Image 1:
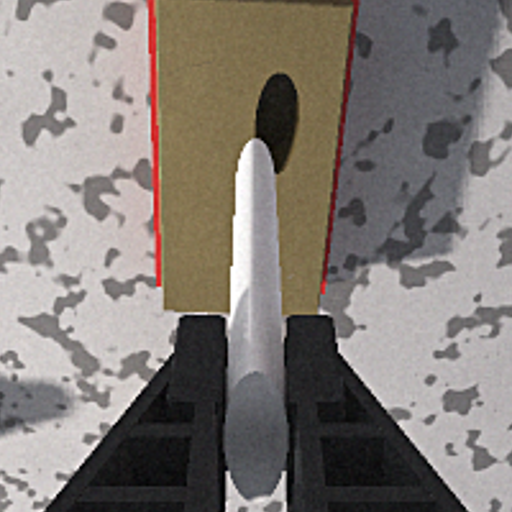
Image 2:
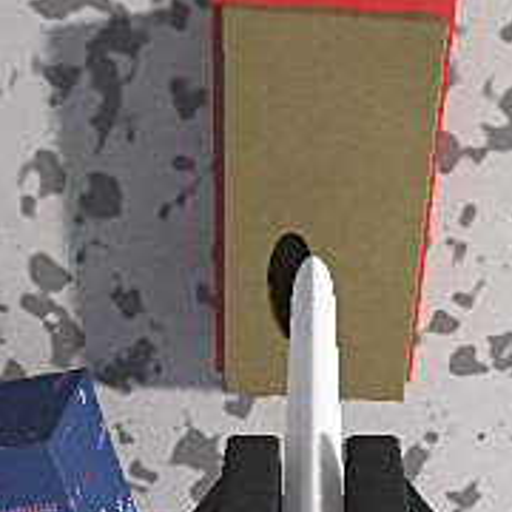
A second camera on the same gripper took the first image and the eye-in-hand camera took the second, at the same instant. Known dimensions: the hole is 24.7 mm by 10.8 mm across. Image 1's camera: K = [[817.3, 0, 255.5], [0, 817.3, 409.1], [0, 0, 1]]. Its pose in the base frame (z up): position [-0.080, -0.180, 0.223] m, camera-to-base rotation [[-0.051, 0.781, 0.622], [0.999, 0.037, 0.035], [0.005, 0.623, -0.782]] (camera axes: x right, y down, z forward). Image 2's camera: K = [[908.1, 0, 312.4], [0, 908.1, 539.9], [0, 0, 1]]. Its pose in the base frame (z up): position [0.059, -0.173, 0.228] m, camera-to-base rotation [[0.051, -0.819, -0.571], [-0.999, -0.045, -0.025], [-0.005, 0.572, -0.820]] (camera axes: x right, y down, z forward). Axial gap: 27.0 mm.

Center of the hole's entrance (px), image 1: (277, 125)
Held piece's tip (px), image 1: (255, 189)
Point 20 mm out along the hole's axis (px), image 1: (279, 157)
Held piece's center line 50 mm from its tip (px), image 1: (255, 302)
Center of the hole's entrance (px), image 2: (290, 287)
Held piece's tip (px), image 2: (312, 312)
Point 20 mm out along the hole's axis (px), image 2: (287, 320)
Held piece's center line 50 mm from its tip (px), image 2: (312, 439)
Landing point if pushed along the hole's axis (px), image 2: (313, 267)
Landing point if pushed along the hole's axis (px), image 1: (255, 144)

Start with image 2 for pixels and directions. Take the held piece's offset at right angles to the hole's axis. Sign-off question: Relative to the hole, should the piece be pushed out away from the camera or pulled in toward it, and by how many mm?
Out away from the camera, 4.8 mm

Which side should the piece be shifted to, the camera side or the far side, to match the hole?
The far side, 4.8 mm.

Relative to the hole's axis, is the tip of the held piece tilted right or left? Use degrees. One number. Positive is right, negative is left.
0

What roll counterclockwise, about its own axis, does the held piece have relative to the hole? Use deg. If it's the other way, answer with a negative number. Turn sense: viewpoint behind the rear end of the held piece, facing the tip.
+3

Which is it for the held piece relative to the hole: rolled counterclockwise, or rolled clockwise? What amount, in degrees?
Counterclockwise, 3°

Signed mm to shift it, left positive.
5.0 mm

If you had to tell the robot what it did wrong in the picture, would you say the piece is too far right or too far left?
I'd say it's too far right.

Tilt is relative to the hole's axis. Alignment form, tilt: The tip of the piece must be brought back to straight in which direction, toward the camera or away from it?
The tip must be brought back 2° away from the camera.
